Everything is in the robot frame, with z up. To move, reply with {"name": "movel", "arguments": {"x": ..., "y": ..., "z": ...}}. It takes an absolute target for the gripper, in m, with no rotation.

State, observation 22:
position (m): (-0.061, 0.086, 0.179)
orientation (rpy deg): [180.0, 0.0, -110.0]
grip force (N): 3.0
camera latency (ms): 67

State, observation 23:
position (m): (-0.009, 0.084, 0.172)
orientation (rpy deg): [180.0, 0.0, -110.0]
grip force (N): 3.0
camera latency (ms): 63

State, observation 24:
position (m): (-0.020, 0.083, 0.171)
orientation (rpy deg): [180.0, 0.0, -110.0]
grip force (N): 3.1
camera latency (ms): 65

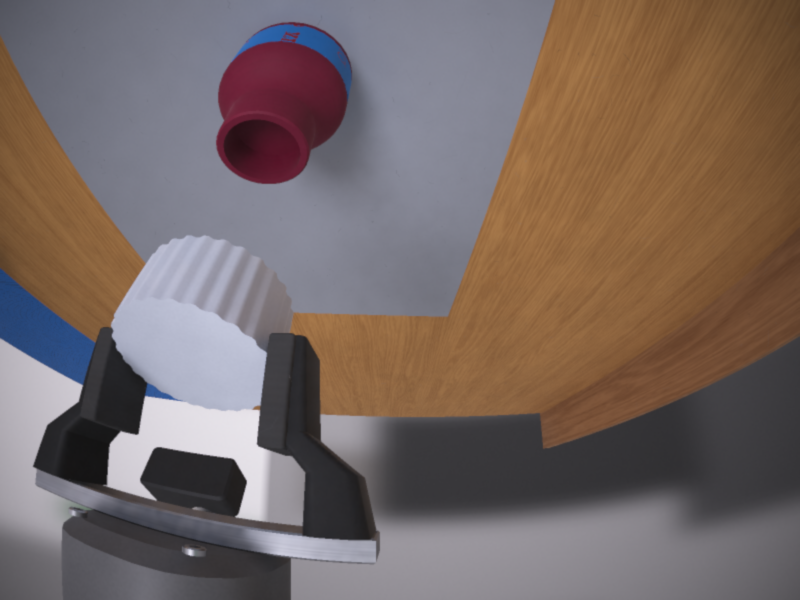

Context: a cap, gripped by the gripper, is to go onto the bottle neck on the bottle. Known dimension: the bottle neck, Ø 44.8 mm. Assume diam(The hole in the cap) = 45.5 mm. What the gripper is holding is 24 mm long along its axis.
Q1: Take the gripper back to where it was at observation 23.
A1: {"name": "movel", "arguments": {"x": -0.009, "y": 0.084, "z": 0.172}}

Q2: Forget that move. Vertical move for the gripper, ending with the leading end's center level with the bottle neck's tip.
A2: {"name": "movel", "arguments": {"x": -0.020, "y": 0.083, "z": 0.089}}
